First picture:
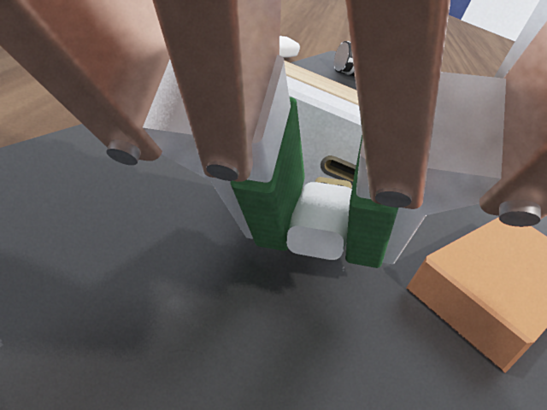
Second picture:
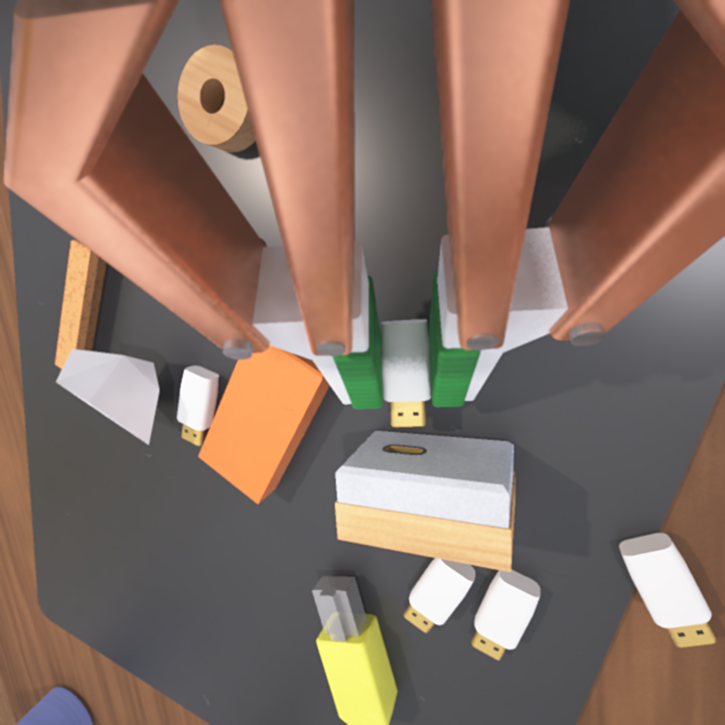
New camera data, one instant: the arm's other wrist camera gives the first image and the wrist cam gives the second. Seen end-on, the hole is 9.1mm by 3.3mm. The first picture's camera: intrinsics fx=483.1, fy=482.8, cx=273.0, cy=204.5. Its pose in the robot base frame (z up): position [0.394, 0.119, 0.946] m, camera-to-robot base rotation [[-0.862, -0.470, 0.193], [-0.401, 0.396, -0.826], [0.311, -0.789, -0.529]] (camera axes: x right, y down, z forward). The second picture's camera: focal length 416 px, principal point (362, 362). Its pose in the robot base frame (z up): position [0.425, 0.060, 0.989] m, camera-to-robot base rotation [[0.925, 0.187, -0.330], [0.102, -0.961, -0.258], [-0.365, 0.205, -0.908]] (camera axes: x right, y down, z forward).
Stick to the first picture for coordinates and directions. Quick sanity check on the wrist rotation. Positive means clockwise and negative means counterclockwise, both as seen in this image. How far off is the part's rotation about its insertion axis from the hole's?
-16°
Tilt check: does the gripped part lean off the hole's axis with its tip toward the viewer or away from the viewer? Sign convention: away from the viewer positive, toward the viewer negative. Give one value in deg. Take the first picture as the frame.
0
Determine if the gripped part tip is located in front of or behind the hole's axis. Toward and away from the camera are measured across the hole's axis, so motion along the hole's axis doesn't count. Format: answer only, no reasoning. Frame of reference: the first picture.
behind
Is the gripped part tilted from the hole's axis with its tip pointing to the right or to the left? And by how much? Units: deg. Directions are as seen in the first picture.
0°
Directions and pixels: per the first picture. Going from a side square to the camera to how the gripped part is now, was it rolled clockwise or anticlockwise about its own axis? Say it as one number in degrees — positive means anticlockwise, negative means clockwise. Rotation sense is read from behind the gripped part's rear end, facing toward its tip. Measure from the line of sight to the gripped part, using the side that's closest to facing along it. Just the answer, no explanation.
9
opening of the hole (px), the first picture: (342, 170)
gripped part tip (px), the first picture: (333, 183)
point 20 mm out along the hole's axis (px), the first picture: (330, 211)
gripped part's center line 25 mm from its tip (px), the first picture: (315, 242)
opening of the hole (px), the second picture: (404, 449)
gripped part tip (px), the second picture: (408, 425)
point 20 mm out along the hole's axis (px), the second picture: (400, 369)
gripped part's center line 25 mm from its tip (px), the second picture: (403, 322)
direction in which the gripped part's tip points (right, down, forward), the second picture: [0.07, 0.98, 0.20]
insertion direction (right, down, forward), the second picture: [0.06, 0.98, 0.20]
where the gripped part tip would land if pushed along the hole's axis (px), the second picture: (409, 448)
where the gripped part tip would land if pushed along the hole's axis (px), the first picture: (336, 172)
